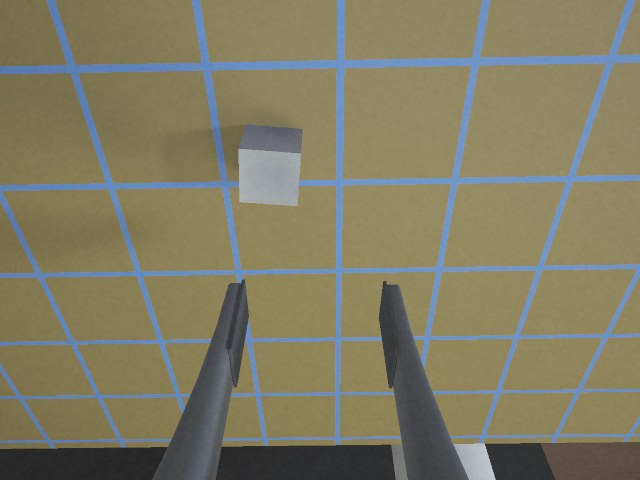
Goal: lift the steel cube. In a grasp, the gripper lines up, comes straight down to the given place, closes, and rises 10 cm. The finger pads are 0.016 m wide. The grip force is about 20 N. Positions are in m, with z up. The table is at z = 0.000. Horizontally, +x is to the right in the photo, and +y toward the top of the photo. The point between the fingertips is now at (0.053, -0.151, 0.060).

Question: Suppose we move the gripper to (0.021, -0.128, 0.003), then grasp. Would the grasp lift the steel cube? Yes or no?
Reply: No
